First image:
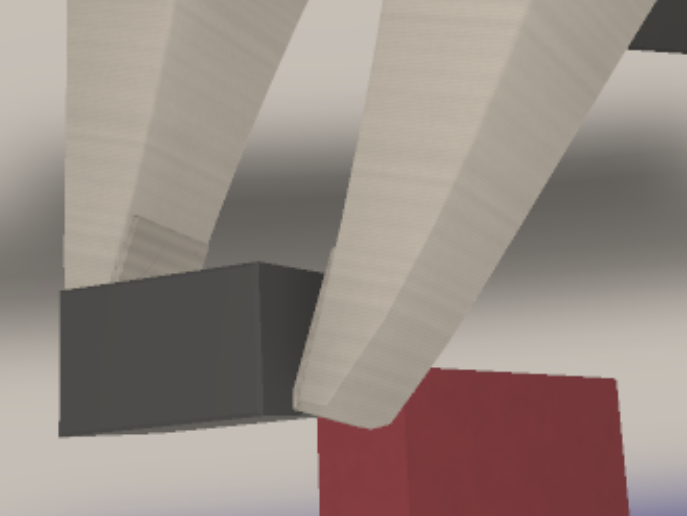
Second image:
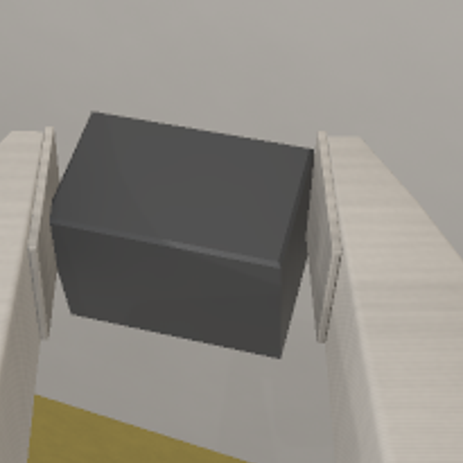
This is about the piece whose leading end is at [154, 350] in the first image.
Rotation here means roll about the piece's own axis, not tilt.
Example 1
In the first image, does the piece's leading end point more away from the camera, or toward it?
toward
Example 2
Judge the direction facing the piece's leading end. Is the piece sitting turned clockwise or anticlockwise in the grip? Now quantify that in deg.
anticlockwise, 16°
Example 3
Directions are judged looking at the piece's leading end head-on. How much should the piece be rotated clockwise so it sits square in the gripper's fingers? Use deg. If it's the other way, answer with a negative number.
16
